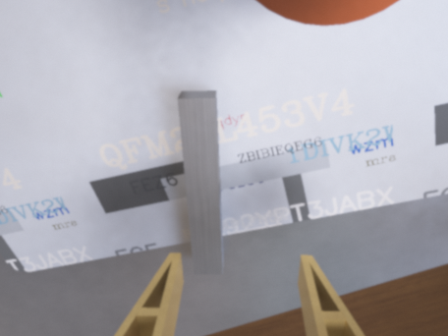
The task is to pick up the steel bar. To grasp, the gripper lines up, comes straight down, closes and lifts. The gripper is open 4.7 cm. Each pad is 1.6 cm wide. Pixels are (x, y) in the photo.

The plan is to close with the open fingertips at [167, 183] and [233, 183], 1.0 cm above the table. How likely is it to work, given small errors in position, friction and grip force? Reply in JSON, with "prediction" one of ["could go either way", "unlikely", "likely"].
{"prediction": "likely"}
